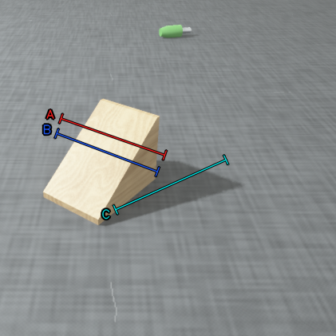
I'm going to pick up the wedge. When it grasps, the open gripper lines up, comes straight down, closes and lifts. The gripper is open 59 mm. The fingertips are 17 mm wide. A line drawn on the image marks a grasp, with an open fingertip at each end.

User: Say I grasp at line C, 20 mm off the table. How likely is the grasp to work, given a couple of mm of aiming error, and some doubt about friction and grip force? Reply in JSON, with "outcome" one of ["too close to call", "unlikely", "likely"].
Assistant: {"outcome": "unlikely"}
